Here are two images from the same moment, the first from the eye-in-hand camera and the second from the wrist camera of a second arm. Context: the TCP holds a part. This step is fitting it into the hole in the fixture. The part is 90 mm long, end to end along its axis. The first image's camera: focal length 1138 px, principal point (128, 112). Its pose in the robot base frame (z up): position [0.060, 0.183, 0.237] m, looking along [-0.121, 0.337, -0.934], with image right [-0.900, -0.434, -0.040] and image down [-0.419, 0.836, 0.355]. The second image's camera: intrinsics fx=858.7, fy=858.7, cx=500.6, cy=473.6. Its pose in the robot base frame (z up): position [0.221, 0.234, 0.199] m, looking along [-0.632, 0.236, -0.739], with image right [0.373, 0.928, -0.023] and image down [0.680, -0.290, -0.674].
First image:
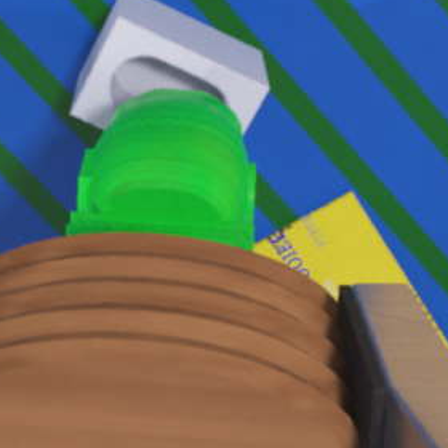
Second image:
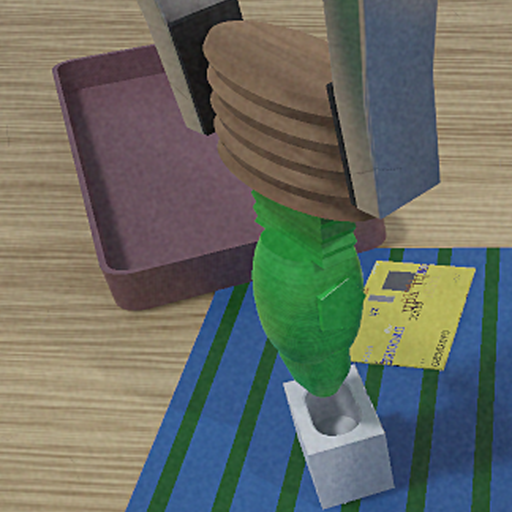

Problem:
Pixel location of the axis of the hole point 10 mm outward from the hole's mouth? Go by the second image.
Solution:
(326, 381)
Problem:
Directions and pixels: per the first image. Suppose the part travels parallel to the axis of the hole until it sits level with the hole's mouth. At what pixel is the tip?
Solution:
(179, 91)
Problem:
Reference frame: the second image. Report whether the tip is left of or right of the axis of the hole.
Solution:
left
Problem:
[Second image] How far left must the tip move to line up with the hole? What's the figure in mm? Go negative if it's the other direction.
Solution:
-2.9
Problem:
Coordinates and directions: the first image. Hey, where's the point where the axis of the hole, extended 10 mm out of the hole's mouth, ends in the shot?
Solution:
(168, 120)
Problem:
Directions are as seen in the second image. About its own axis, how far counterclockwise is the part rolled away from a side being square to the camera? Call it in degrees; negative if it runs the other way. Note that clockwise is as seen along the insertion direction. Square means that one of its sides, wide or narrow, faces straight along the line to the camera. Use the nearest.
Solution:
35.2
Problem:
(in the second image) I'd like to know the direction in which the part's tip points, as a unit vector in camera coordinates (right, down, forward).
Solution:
[-0.09, 0.70, 0.71]
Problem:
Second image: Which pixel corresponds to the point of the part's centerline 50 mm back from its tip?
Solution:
(304, 225)
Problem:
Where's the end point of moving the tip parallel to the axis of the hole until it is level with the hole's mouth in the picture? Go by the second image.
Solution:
(322, 407)
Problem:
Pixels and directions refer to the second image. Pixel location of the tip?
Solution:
(316, 381)
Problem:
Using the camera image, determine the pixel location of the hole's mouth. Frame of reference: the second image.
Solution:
(332, 406)
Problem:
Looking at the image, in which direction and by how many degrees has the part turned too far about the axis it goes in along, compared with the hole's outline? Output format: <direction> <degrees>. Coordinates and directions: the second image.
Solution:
counterclockwise 24.4
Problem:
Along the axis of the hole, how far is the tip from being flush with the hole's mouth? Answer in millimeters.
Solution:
10.2 mm
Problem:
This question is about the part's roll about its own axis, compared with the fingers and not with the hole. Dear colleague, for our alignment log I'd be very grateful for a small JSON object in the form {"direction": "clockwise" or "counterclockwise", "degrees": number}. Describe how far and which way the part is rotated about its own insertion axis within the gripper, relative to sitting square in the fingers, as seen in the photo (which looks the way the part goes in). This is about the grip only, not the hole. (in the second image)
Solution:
{"direction": "clockwise", "degrees": 1.7}
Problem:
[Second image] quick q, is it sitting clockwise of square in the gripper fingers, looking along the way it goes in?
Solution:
yes
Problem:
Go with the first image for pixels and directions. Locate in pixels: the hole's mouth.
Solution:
(168, 101)
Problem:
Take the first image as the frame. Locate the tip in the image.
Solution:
(179, 110)
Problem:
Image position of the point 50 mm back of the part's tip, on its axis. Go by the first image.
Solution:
(159, 258)
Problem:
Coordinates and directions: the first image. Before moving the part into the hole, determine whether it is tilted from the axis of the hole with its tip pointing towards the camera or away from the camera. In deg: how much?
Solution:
towards, 6.1°
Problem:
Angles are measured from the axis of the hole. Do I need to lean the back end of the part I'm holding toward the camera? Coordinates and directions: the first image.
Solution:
Yes.
